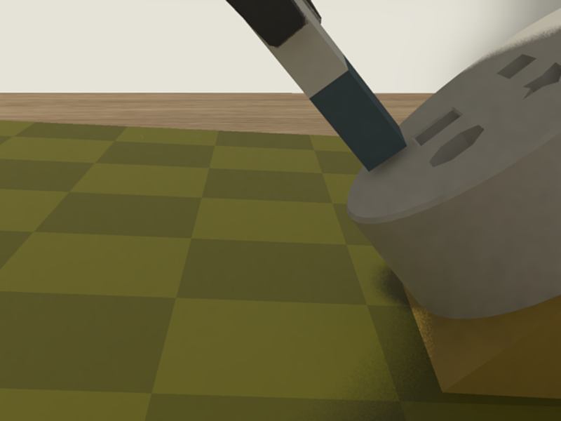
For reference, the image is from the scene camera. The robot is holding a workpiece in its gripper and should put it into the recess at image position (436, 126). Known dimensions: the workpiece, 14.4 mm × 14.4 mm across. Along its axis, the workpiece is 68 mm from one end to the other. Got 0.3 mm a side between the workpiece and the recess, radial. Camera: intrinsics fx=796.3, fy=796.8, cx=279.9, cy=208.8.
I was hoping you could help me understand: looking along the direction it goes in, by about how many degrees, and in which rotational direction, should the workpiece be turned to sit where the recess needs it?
7° counterclockwise
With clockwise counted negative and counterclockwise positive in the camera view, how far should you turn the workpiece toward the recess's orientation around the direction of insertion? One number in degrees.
+7°
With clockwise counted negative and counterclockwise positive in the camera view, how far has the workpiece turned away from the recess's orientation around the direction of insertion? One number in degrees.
-7°
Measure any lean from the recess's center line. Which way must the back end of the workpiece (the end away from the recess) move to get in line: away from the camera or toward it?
Away from the camera
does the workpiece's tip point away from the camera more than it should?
yes
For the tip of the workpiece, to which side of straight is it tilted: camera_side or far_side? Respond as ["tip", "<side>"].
["tip", "far_side"]
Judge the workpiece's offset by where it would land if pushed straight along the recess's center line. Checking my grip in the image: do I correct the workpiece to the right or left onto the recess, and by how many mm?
Right, 17 mm
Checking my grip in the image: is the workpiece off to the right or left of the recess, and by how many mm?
Left, 17 mm
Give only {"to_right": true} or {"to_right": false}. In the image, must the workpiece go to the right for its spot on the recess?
{"to_right": true}
